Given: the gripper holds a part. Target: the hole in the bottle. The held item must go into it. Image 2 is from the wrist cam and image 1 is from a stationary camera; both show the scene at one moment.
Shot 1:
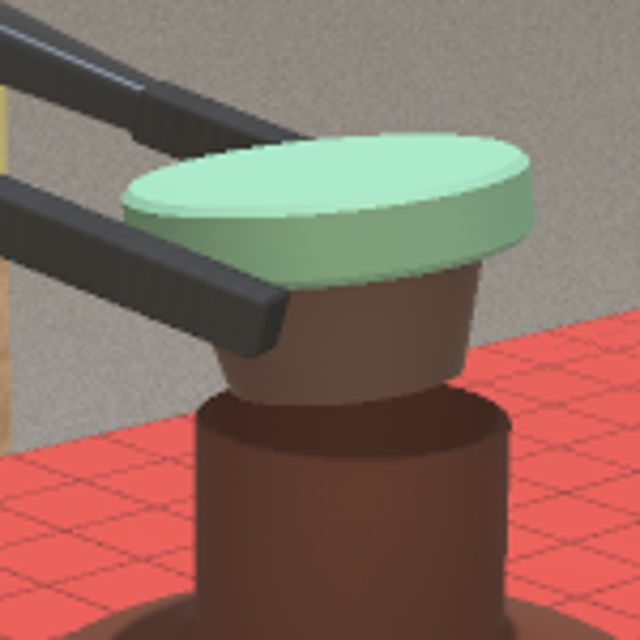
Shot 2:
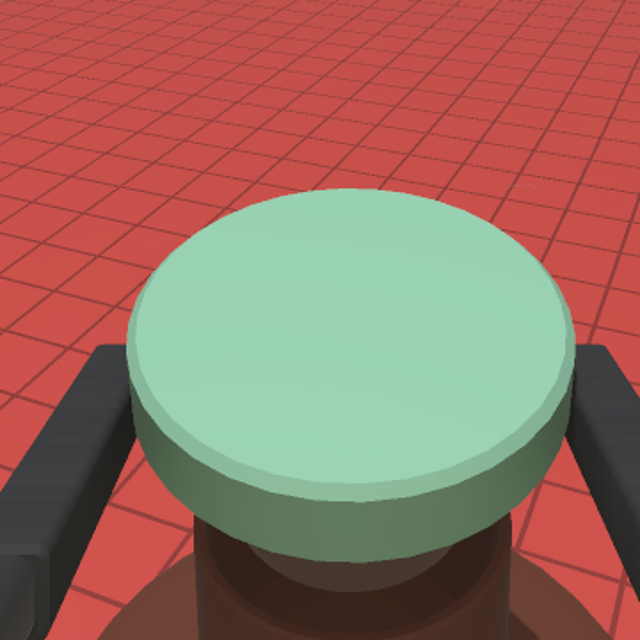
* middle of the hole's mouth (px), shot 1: (353, 414)
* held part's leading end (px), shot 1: (347, 376)
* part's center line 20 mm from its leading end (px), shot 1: (329, 207)
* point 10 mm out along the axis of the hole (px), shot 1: (355, 331)
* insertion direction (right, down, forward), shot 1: [-0.05, 0.95, 0.31]
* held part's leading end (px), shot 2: (350, 482)
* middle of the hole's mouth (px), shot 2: (352, 507)
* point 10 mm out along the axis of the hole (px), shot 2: (352, 433)
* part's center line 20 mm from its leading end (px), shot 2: (350, 342)
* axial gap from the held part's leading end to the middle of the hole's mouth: 4 mm
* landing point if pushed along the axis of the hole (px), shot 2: (351, 514)
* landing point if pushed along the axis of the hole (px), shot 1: (346, 412)
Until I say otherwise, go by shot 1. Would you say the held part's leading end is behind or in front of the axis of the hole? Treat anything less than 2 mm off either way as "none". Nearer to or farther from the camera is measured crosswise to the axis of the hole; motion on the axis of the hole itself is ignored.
none
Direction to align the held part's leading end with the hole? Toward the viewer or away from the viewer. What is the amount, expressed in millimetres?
toward, 1 mm
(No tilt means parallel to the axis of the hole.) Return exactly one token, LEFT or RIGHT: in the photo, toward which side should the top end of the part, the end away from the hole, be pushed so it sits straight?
RIGHT
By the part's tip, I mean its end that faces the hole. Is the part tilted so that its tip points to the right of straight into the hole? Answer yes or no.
yes
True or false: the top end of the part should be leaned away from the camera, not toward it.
False
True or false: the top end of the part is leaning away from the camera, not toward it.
True
